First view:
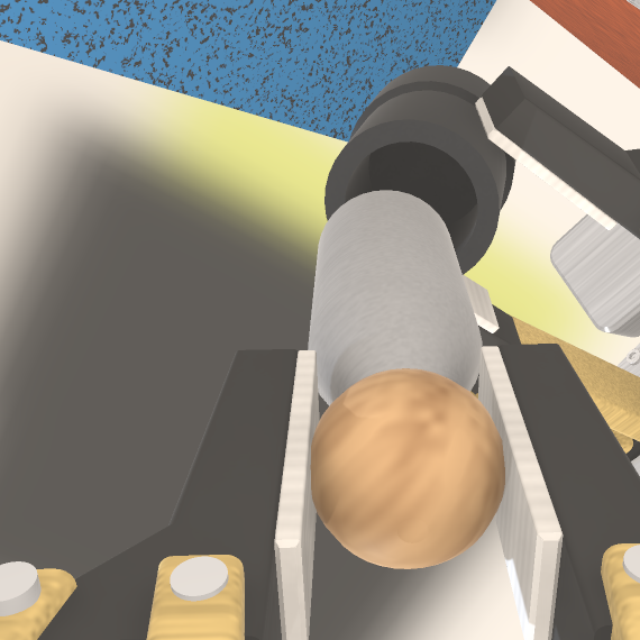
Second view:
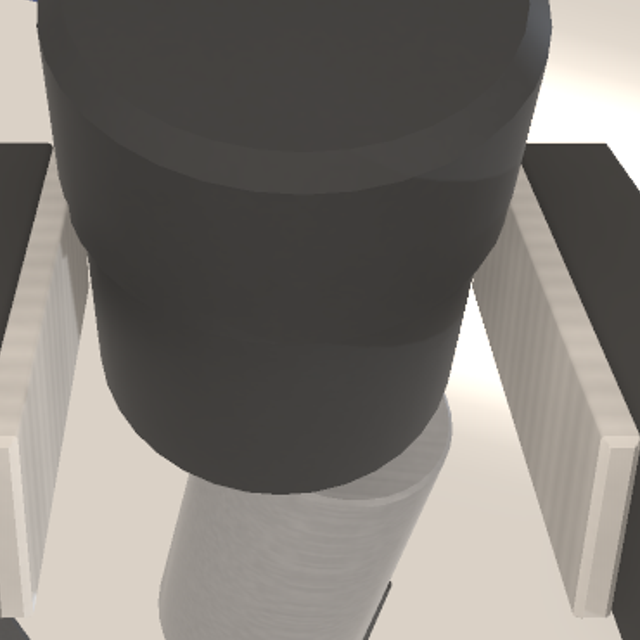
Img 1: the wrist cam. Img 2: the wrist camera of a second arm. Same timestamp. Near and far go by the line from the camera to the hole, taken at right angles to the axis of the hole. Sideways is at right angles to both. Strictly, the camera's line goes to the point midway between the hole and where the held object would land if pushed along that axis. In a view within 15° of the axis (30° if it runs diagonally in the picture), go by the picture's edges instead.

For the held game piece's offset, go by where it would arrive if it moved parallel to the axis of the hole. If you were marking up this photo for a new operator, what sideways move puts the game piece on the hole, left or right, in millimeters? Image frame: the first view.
Right, 1 mm

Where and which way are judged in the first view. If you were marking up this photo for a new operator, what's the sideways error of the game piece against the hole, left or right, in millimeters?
Left, 1 mm

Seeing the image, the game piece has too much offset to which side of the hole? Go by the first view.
The left

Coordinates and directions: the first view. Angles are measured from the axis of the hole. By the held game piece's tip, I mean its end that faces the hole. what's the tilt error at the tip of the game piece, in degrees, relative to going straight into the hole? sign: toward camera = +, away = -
-7°

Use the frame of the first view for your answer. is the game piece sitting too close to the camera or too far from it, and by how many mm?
too far from the camera, 6 mm

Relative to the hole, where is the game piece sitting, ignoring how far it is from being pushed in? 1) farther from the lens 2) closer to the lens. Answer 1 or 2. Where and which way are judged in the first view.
1

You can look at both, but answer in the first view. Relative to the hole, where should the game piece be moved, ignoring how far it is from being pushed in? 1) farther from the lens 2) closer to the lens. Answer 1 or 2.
2

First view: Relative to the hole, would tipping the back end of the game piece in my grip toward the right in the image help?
No
